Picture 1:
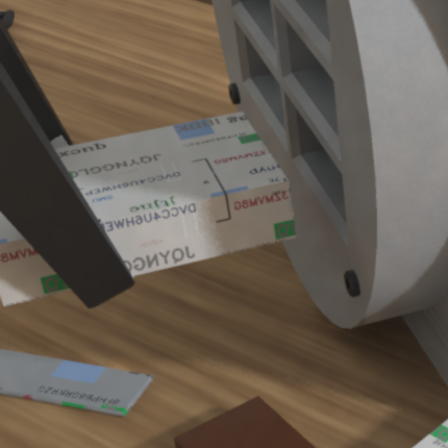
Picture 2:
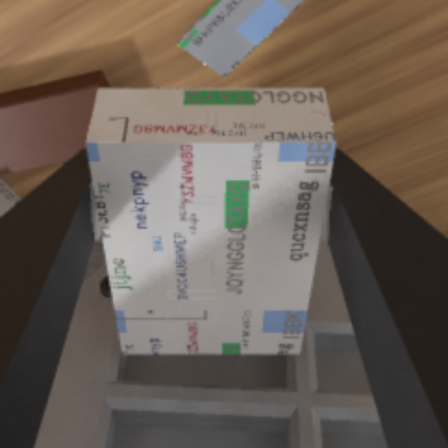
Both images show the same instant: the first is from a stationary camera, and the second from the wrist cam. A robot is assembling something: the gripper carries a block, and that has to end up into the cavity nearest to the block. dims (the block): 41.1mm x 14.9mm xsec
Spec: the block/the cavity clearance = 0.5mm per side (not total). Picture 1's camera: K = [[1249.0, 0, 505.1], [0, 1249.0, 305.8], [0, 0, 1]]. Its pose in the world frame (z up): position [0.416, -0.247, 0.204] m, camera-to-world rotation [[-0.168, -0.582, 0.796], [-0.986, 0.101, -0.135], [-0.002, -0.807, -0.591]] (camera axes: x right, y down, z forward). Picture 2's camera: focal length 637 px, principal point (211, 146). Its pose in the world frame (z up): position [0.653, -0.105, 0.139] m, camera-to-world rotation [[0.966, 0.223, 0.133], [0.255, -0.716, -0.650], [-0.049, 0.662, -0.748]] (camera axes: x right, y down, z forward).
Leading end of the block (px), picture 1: (268, 172)
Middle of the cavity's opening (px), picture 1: (315, 166)
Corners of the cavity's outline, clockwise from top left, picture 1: (286, 100), (339, 177), (345, 236), (293, 155)
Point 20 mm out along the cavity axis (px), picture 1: (234, 183)
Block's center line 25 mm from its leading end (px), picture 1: (164, 194)
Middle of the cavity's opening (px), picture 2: (203, 350)
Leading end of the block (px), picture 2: (211, 326)
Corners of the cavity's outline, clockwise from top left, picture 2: (125, 320), (286, 326), (288, 384), (115, 376)
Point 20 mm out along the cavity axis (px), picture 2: (202, 304)
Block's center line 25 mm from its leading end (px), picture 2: (211, 260)
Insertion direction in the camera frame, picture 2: [0.00, 0.75, 0.66]
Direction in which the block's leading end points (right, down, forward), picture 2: [0.00, 0.75, 0.66]
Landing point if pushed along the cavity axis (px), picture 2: (211, 351)
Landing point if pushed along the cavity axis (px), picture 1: (312, 162)
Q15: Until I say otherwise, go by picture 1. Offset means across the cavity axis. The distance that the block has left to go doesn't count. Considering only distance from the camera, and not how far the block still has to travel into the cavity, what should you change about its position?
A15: Move it closer to the camera
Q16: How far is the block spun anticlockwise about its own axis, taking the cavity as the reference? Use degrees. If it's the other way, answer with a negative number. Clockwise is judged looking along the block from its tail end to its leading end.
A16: +3
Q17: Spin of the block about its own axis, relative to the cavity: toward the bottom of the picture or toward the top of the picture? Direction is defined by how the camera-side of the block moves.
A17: Up
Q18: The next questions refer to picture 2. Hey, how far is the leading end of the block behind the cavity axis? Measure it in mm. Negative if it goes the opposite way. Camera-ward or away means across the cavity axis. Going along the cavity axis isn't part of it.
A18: -0.1
